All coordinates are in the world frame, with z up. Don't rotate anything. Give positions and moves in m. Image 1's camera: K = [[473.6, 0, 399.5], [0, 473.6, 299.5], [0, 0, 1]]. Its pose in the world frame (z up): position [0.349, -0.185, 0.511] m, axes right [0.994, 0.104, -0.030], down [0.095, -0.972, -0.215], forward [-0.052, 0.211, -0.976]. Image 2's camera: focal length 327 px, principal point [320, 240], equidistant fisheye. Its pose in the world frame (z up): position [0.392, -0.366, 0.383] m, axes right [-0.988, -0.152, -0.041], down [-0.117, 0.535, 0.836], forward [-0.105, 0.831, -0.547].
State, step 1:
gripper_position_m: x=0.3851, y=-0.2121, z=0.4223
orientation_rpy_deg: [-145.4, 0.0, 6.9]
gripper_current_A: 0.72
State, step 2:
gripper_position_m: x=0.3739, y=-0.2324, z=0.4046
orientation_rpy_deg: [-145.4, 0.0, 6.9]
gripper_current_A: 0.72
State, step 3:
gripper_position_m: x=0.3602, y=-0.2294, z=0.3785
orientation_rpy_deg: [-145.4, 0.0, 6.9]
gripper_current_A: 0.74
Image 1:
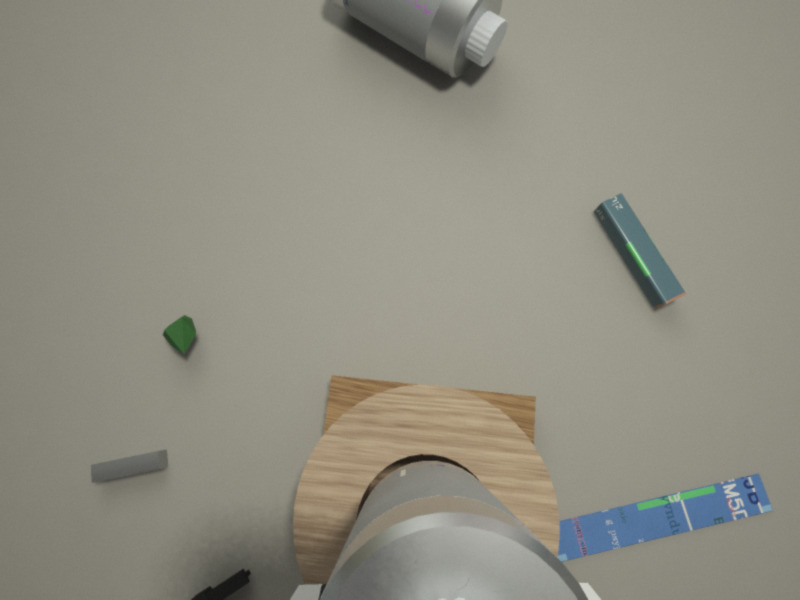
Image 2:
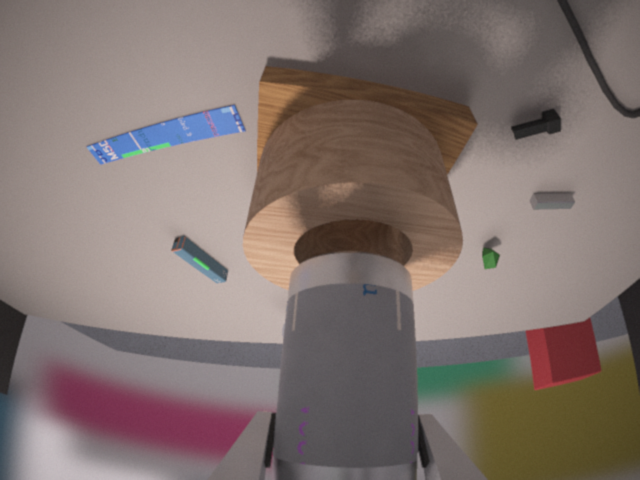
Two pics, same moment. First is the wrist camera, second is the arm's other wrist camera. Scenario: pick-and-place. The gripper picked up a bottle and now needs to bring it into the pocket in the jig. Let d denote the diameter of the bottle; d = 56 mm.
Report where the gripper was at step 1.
x=0.3851, y=-0.2121, z=0.4223
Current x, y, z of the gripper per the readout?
x=0.3602, y=-0.2294, z=0.3785
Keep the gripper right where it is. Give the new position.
x=0.3602, y=-0.2294, z=0.3785
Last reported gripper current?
0.74 A
